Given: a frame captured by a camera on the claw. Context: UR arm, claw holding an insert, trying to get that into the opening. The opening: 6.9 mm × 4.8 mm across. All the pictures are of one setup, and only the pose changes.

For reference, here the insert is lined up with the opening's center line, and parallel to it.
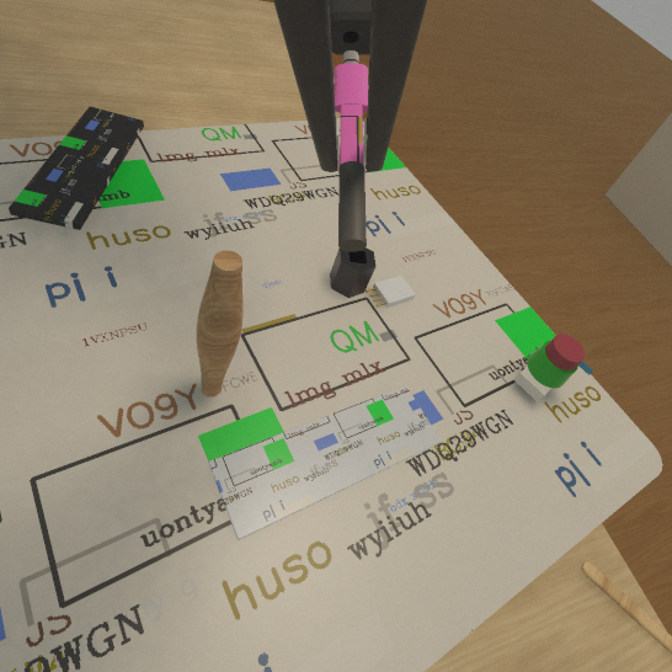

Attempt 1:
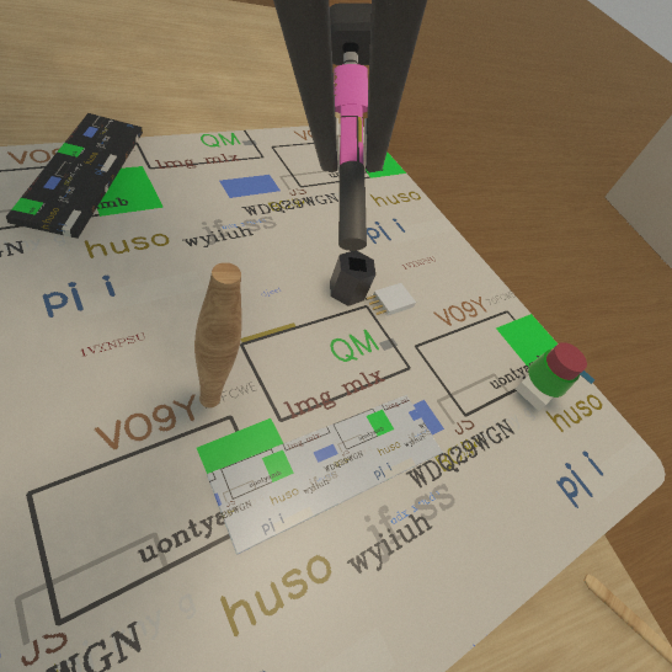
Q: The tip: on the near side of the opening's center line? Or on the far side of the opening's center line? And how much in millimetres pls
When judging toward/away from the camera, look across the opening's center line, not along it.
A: 0.4 mm to the near side

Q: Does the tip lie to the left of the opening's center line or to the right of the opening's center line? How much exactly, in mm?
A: 0.0 mm

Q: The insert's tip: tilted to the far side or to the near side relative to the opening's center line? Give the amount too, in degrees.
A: 0 degrees

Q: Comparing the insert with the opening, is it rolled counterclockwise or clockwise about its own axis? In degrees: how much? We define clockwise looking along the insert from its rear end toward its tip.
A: 0 degrees

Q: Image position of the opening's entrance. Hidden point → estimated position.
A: (350, 48)

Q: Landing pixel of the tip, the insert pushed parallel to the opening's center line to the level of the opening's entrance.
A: (350, 47)

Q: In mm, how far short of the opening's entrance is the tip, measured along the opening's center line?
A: 6.2 mm

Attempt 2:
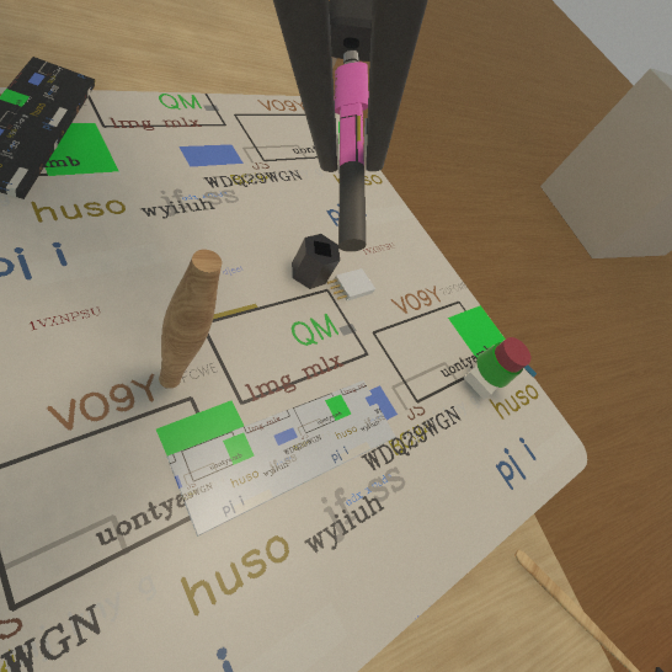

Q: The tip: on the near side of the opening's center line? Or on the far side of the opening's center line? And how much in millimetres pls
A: 1.6 mm to the far side

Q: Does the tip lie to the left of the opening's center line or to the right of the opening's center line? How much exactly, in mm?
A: 0.3 mm left

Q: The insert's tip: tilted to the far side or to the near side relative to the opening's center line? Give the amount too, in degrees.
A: 4 degrees to the far side

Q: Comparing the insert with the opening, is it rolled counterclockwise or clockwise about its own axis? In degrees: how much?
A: 20 degrees counterclockwise

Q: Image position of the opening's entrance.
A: (351, 43)

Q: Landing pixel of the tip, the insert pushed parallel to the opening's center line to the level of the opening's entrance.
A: (350, 46)

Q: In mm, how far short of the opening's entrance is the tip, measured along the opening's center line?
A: 5.1 mm

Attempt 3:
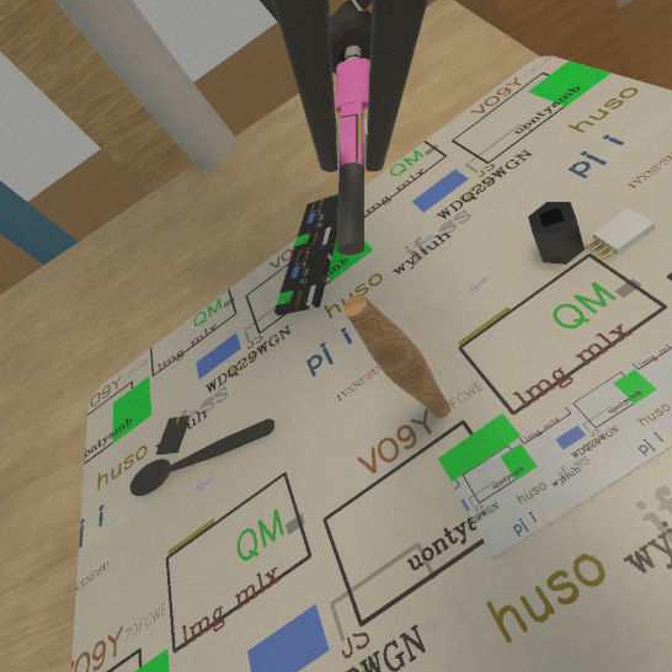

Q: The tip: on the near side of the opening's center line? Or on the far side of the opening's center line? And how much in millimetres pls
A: 4.1 mm to the near side

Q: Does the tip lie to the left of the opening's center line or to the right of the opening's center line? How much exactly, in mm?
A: 2.6 mm right

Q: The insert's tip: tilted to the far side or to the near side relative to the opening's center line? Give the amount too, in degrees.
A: 2 degrees to the near side

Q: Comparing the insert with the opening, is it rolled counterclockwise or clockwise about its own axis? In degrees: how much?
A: 33 degrees clockwise

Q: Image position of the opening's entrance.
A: (346, 55)

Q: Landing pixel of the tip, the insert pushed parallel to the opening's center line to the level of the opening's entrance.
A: (353, 45)

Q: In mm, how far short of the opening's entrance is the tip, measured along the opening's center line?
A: 3.1 mm

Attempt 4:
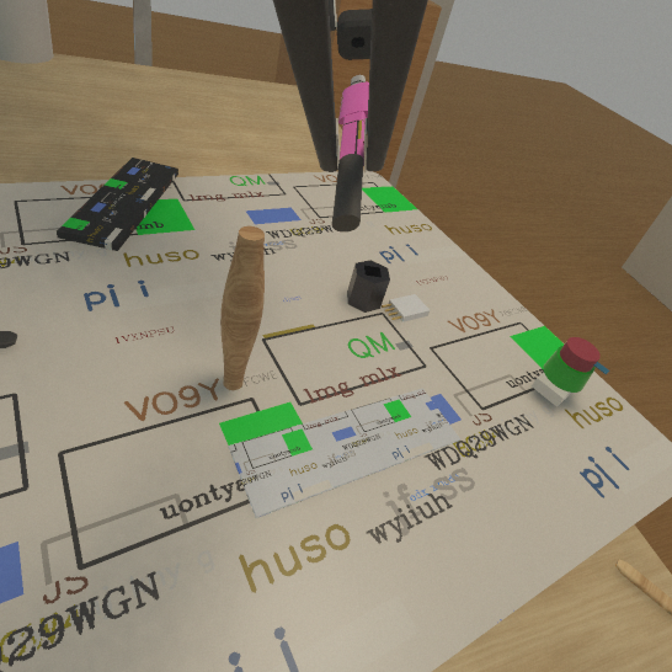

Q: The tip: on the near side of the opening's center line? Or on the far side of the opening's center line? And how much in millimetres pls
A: 3.7 mm to the near side

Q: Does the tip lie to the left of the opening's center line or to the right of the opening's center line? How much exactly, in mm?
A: 0.2 mm left

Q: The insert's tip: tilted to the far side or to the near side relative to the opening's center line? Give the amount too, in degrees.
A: 1 degree to the far side

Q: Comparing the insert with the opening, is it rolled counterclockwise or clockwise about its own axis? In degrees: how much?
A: 16 degrees counterclockwise

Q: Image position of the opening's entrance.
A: (358, 42)

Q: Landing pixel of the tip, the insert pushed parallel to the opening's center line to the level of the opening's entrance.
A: (357, 34)

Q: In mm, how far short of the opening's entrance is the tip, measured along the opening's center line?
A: 48.1 mm

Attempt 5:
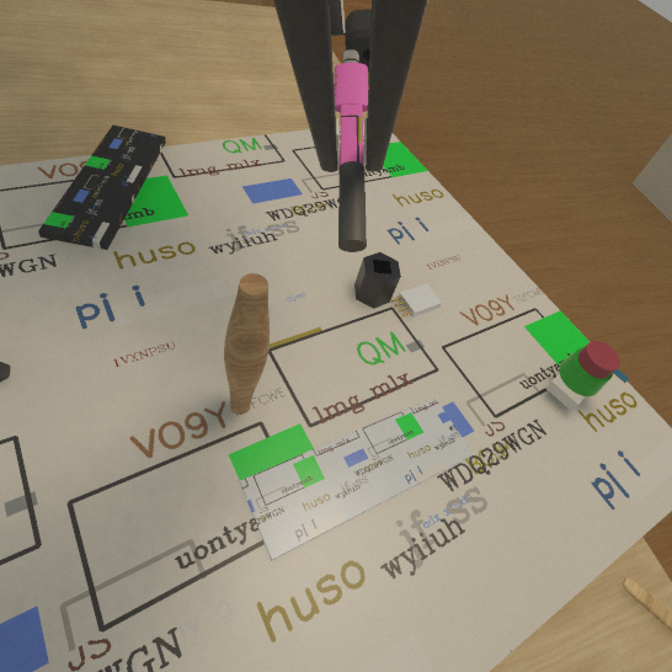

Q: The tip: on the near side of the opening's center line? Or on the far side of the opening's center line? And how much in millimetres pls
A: 1.9 mm to the near side

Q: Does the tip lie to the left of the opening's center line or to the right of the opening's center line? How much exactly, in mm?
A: 8.2 mm left

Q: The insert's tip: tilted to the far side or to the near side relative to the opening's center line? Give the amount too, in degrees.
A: 0 degrees

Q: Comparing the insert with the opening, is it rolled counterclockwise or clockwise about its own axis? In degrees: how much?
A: 3 degrees clockwise

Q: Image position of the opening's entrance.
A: (371, 54)

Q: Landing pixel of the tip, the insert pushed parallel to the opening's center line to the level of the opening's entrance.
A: (350, 50)

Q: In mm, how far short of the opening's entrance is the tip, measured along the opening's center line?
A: 2.4 mm

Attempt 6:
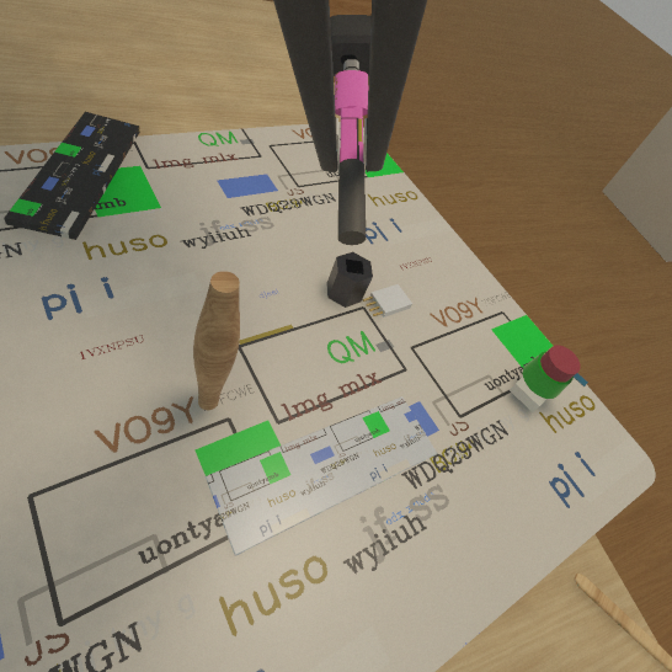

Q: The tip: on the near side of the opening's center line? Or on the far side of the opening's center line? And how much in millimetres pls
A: 0.3 mm to the near side

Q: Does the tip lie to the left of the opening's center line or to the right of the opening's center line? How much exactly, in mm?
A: 1.2 mm right

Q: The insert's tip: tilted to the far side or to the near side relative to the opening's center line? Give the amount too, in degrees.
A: 5 degrees to the far side

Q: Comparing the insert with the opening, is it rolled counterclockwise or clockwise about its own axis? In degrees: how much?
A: 1 degree counterclockwise

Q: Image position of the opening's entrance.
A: (348, 60)

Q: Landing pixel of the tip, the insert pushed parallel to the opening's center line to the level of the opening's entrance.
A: (351, 59)

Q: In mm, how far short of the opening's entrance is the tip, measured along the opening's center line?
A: 3.0 mm

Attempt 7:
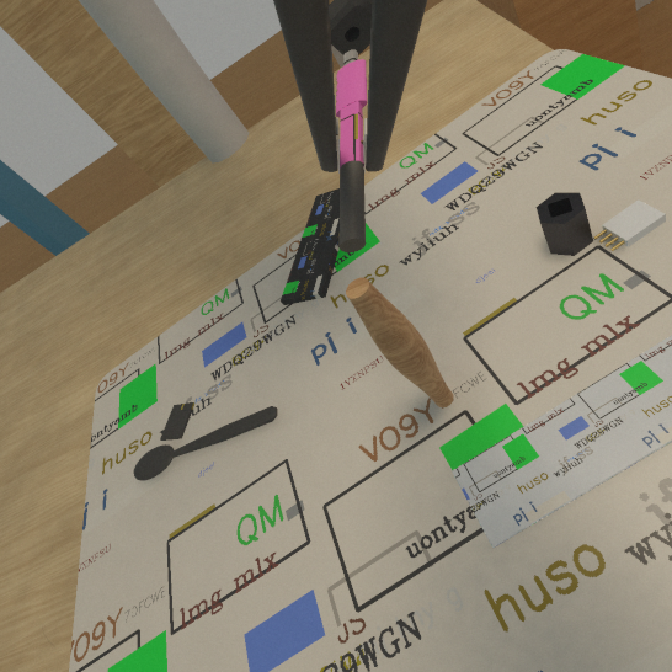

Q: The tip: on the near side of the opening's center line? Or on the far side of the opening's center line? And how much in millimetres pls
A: 3.0 mm to the far side

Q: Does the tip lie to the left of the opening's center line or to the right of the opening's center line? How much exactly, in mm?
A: 0.3 mm left

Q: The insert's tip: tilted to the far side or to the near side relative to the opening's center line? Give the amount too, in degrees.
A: 0 degrees

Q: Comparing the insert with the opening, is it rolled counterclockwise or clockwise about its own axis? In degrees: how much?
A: 16 degrees clockwise

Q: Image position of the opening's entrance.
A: (352, 34)

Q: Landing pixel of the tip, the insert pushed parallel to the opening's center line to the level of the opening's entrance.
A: (351, 41)

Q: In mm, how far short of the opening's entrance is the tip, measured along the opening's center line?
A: 9.4 mm
